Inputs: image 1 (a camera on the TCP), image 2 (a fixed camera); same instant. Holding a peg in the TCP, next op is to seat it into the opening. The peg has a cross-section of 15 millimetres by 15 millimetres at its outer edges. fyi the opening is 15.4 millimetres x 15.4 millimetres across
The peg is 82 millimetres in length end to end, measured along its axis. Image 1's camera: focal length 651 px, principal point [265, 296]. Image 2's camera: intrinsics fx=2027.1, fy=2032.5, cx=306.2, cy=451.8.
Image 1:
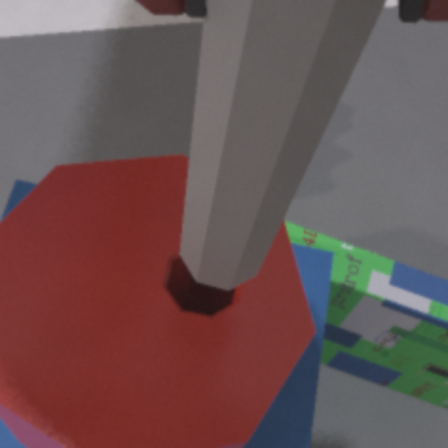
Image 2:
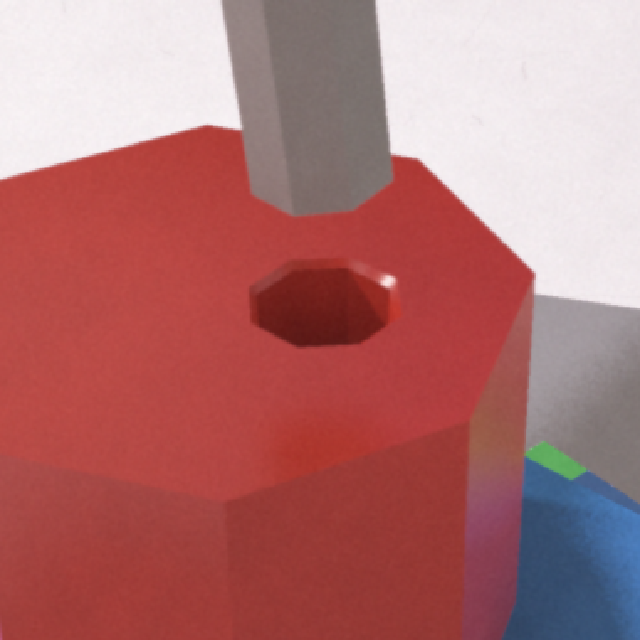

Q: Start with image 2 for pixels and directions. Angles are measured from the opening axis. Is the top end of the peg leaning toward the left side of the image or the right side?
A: Left side

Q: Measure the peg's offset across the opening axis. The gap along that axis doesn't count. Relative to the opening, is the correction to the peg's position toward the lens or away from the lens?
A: Away from the lens

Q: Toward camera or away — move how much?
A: 3 mm away from the camera.

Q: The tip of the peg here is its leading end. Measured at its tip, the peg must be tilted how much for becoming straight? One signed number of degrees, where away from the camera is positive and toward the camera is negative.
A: -5°

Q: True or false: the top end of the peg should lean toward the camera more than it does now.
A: False

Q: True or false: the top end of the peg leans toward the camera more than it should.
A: True
